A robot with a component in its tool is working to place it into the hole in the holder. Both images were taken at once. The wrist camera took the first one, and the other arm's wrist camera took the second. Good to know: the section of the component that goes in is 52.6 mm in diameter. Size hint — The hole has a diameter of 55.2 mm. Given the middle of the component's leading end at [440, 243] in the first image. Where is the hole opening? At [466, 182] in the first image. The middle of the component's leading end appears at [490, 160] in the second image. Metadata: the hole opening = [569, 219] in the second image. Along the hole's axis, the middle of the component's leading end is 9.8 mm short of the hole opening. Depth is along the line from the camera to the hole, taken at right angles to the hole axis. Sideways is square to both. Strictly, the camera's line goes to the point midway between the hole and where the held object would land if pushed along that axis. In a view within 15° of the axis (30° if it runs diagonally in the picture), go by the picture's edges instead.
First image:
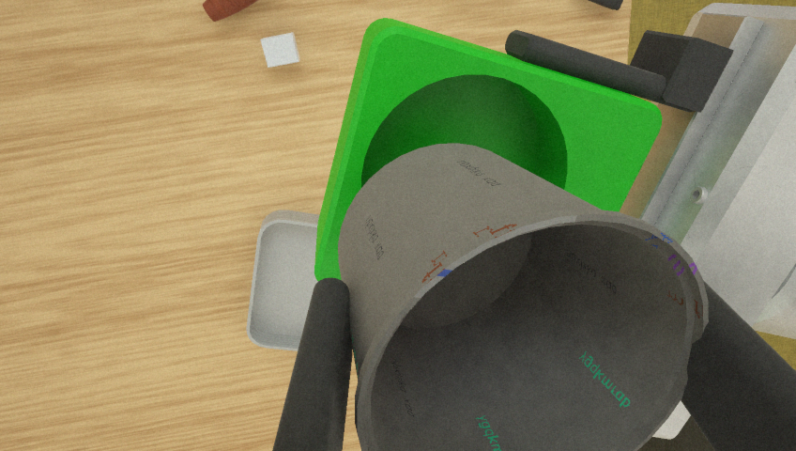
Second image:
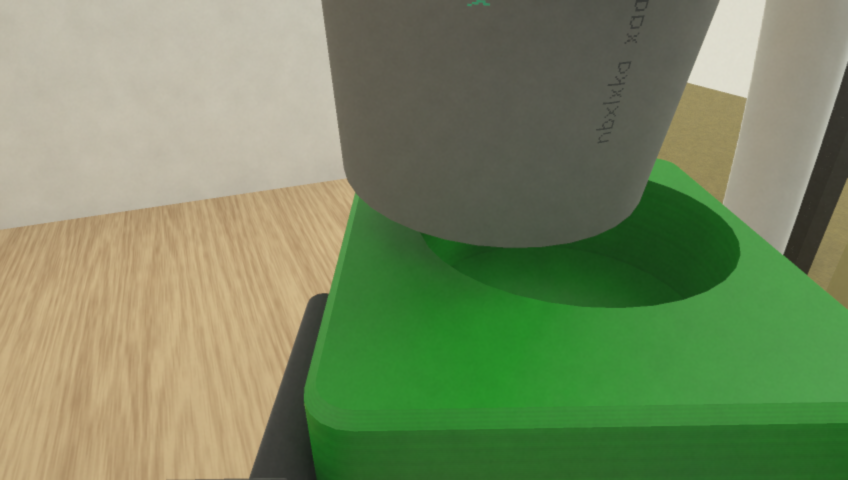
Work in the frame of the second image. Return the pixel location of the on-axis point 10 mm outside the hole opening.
[576, 167]
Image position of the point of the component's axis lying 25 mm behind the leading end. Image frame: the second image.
[507, 14]
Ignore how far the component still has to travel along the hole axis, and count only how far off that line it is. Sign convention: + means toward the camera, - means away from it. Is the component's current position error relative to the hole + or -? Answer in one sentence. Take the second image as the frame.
The error is -.
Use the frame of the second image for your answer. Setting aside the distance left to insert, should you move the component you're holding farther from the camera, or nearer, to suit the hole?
Nearer
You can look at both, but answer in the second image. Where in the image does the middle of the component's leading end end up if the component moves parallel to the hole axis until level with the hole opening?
[488, 209]
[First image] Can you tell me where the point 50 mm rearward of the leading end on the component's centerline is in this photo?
[535, 376]
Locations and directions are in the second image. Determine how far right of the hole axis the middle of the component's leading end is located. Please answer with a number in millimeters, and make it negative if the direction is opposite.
-15
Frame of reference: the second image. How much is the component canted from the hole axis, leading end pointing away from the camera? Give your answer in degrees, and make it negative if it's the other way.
6.7
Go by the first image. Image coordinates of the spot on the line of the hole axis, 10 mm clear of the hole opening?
[475, 196]
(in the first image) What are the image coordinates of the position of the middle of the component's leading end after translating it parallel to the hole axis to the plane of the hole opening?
[433, 226]
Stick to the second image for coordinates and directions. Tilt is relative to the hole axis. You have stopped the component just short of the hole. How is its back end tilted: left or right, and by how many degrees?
Right, 4.2°
